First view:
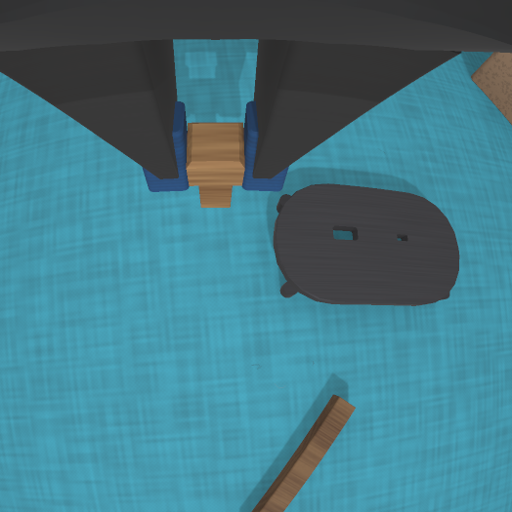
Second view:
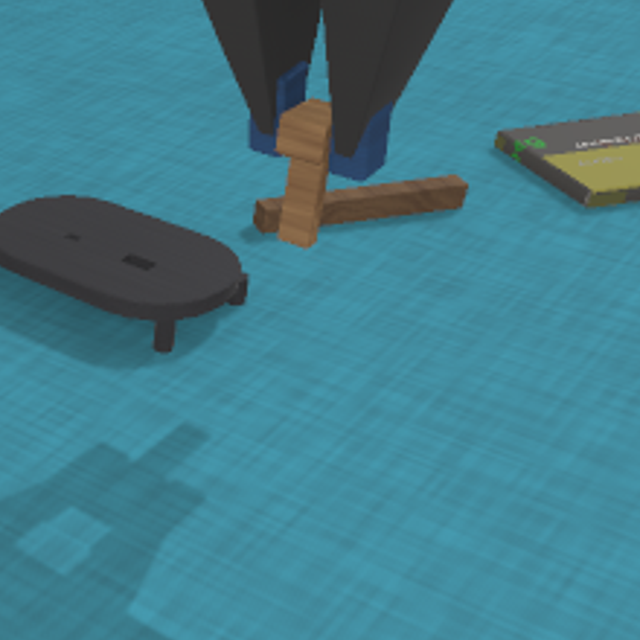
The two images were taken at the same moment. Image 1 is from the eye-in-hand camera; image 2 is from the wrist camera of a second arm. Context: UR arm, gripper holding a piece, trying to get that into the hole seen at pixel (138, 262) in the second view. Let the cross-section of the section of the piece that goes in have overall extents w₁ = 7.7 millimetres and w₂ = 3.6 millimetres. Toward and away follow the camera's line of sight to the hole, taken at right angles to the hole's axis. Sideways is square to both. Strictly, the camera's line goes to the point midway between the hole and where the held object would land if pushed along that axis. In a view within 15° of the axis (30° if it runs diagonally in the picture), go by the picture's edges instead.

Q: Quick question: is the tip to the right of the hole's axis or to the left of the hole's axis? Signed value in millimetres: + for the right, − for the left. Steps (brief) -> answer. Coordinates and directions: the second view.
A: Tip at [296, 241], hole at [138, 262]
Gap along the axis ≈ 20.0 mm
Pushed straight in, it lands at [283, 320]
Its miss has a component of 150.2 px to the right
Scale that way ≈ 4.25 px/mm
Offset = 150.2 / 4.25 = 35.3 mm
Final answer: 35.3

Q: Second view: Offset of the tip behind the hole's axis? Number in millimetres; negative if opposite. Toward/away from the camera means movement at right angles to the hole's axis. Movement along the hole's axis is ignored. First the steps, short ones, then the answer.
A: The second view: tip at [296, 241], hole at [138, 262]
The first view: tip at [215, 201], hole at [345, 233]
Let g be the gap along the axis, d the offset away from the second view's camera, and s the offset to the right in the second view
s ≈ 35.3 mm
In the second view it looks 5.7 mm out along the axis: 0.89 g + 0.46 d - 0.03 s = 5.7
In the first view it looks -28.6 mm across the axis (down is positive): 0.99 d - 0.15 s = -28.6
Solving: g = 19.8 mm, d = -23.5 mm
Final answer: -23.5

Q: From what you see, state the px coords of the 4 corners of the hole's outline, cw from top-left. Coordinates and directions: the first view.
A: [332, 225], [357, 227], [358, 240], [333, 239]

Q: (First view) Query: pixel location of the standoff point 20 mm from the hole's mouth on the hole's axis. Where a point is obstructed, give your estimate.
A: [369, 212]

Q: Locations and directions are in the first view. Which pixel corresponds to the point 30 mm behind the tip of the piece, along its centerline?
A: [215, 142]

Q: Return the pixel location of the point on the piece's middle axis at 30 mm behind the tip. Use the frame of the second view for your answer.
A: [318, 109]

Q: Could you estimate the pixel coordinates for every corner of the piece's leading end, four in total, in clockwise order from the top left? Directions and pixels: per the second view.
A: [276, 239], [285, 234], [316, 244], [307, 250]

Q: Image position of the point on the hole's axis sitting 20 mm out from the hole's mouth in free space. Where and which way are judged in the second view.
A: [144, 188]

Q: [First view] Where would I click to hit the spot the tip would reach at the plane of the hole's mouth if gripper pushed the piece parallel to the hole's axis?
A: [215, 226]
